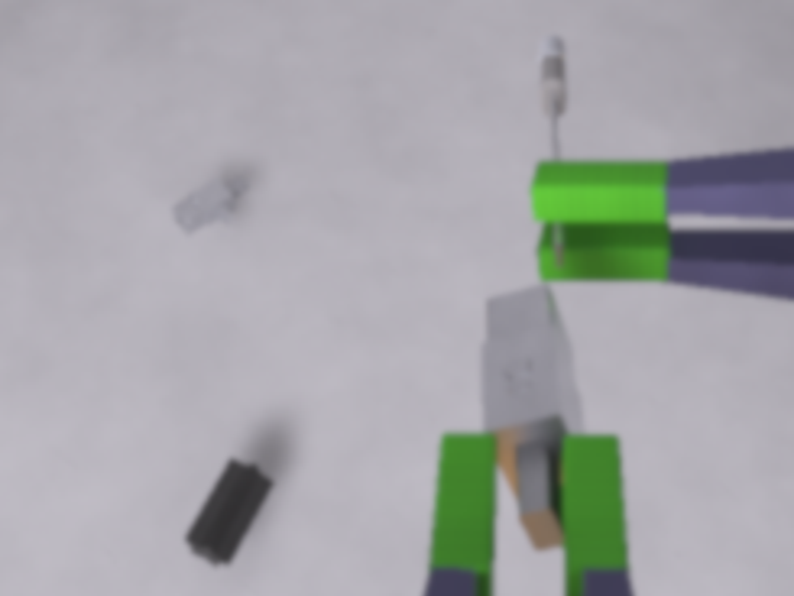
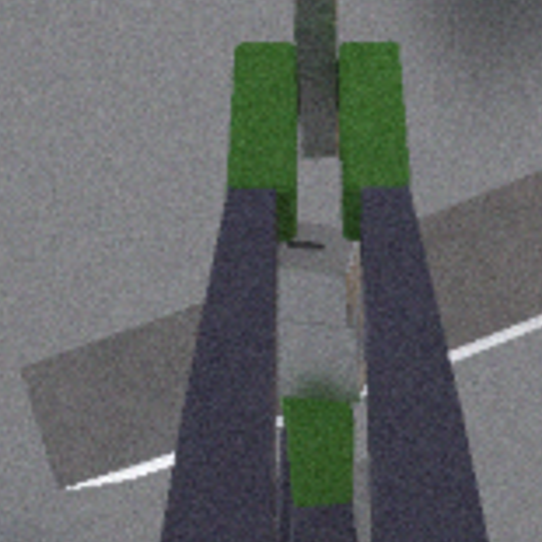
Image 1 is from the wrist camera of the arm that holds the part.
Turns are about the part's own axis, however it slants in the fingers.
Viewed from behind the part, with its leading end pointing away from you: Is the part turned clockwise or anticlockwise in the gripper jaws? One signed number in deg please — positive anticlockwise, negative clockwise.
17
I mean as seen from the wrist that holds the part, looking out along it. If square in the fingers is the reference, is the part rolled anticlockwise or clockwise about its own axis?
Anticlockwise
